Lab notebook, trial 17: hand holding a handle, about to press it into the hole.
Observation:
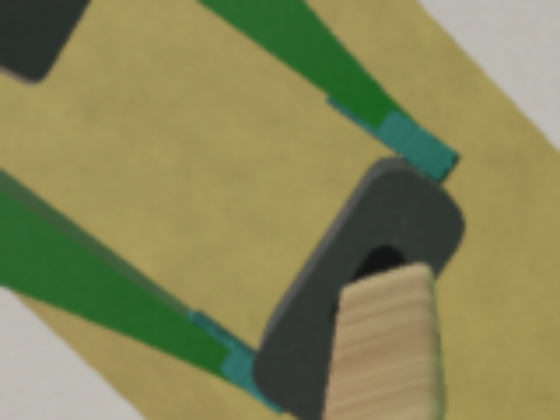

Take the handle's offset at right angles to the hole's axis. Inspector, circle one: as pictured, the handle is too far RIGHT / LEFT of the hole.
Right

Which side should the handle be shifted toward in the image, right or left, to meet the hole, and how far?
Left, 2 mm

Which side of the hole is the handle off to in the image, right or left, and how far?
Right, 2 mm

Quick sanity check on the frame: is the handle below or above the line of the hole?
Above

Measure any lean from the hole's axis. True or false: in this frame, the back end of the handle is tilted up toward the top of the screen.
False

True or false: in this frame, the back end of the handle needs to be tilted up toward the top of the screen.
True

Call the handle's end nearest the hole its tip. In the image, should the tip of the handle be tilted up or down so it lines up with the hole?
down

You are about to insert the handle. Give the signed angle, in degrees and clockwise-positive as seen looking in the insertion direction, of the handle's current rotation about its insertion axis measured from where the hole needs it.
+38°

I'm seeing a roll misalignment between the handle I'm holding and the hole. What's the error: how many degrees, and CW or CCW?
38° CW

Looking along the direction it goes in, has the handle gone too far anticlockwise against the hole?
No

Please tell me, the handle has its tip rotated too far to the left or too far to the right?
Too far to the right.
